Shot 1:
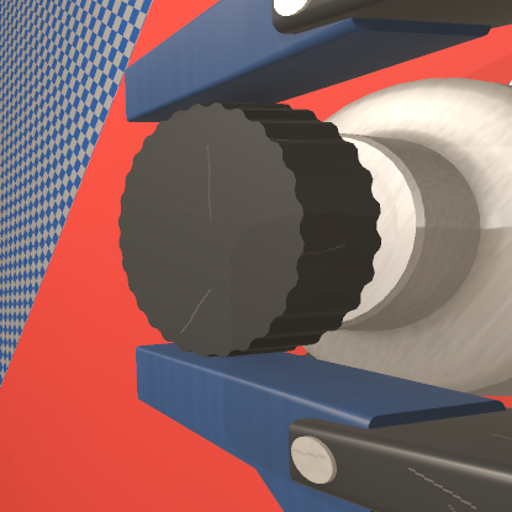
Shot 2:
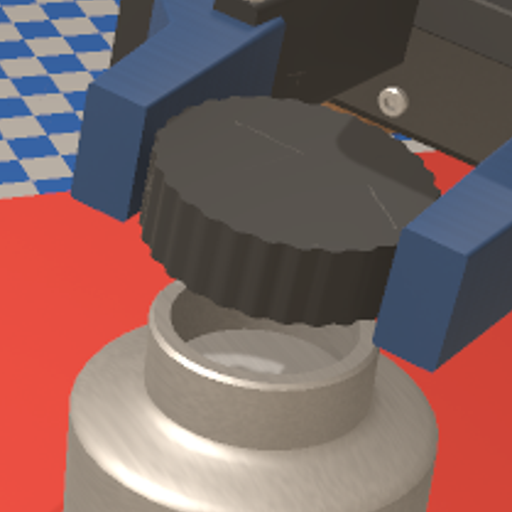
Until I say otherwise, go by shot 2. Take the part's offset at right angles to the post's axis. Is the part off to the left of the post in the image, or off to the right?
It's off to the right.
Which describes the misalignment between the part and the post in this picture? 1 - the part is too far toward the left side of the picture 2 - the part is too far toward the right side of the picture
2
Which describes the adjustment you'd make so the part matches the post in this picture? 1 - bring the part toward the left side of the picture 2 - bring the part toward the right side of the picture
1
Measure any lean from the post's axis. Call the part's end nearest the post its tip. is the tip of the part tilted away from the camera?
yes
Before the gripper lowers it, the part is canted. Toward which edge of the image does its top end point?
Right
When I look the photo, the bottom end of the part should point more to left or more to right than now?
right
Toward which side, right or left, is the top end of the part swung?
right
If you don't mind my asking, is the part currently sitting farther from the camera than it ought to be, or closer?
farther
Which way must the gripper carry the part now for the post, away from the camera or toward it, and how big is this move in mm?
Toward the camera, 0.6 mm.
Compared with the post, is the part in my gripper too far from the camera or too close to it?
It's too far from the camera.
